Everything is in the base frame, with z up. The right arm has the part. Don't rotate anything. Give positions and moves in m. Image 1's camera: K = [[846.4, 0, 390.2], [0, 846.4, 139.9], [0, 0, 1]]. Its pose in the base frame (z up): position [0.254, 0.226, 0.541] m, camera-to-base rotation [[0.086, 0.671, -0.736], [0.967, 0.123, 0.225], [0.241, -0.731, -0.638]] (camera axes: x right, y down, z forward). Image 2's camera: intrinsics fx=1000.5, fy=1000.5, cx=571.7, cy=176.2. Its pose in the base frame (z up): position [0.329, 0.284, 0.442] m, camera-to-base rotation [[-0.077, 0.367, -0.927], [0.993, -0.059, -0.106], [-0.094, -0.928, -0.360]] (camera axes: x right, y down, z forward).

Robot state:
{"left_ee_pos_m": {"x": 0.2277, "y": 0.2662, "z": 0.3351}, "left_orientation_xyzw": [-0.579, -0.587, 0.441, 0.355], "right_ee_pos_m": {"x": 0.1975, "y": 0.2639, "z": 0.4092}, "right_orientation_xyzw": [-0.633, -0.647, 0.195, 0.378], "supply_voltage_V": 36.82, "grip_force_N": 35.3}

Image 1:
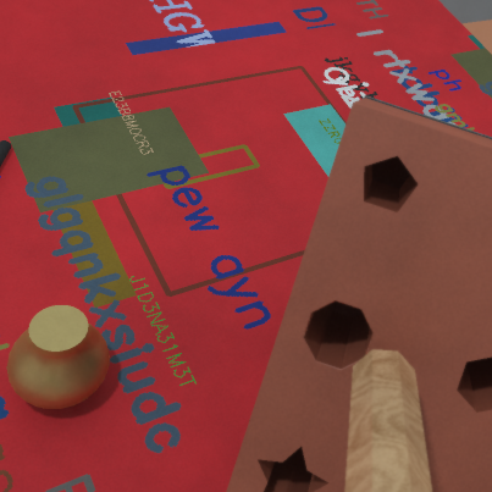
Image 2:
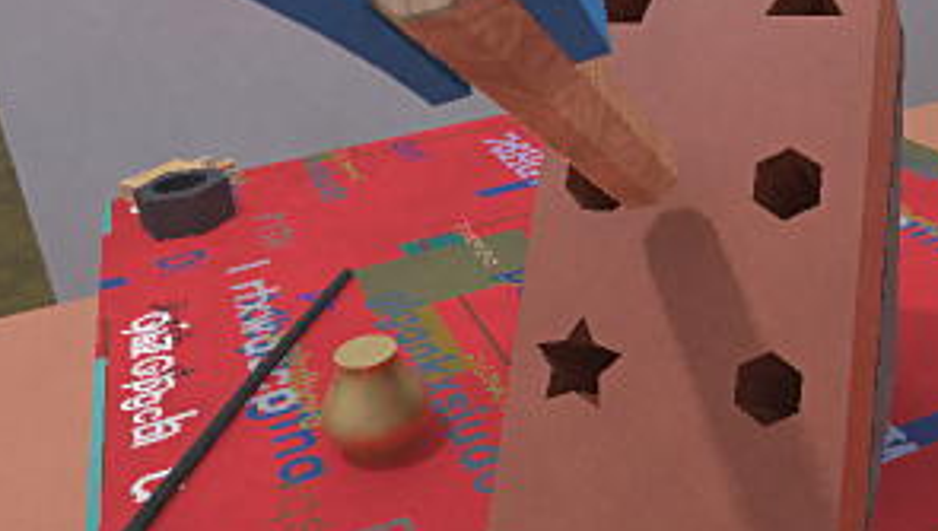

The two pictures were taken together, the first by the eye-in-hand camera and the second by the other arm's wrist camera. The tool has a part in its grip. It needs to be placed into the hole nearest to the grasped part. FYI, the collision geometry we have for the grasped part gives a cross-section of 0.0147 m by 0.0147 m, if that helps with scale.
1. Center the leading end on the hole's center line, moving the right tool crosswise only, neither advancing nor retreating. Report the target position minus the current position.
{"x": -0.0052, "y": -0.0123, "z": 0.0019}
